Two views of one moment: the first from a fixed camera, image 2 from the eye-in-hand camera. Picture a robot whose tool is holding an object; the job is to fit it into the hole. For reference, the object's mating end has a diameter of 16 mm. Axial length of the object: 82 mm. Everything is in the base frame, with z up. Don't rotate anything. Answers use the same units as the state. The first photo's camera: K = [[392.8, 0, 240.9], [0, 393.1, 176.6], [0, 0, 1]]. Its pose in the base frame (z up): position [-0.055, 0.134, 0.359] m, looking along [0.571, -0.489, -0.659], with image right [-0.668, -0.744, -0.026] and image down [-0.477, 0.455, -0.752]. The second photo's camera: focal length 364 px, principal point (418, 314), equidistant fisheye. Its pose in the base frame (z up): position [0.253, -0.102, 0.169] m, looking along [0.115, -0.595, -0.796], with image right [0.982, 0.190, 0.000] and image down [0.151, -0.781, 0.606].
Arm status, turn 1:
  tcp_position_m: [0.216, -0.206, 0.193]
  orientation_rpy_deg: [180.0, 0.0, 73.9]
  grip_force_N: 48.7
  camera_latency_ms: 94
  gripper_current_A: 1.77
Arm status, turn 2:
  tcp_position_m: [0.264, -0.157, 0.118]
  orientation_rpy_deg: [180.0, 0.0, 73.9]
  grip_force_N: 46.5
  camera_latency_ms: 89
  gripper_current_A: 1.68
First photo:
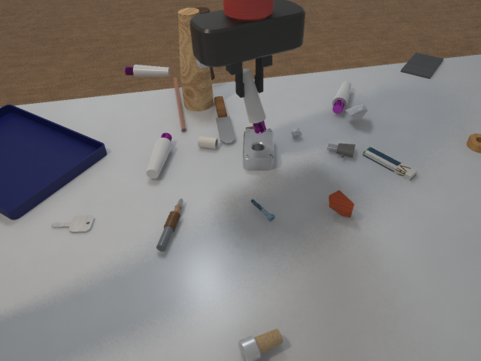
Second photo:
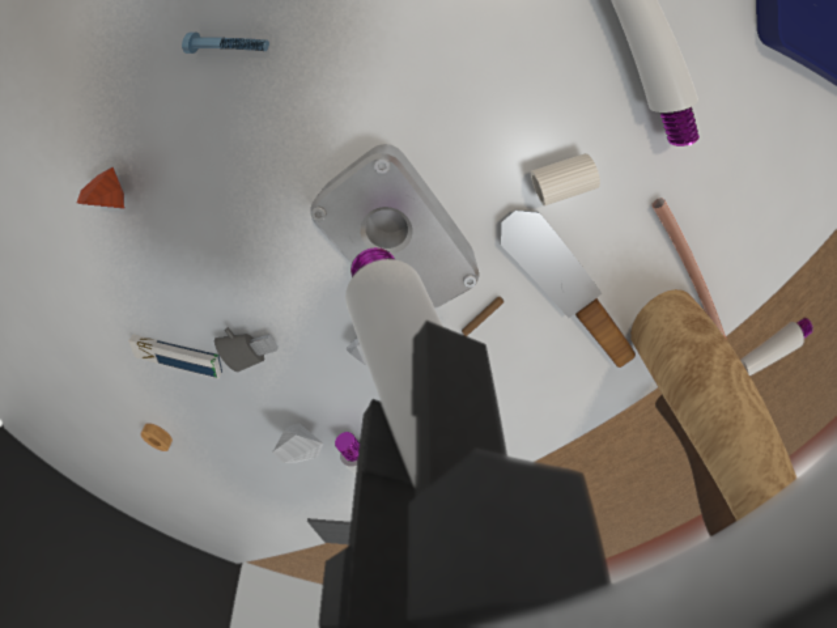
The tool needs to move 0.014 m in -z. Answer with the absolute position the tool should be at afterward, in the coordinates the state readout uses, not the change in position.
[0.264, -0.157, 0.104]
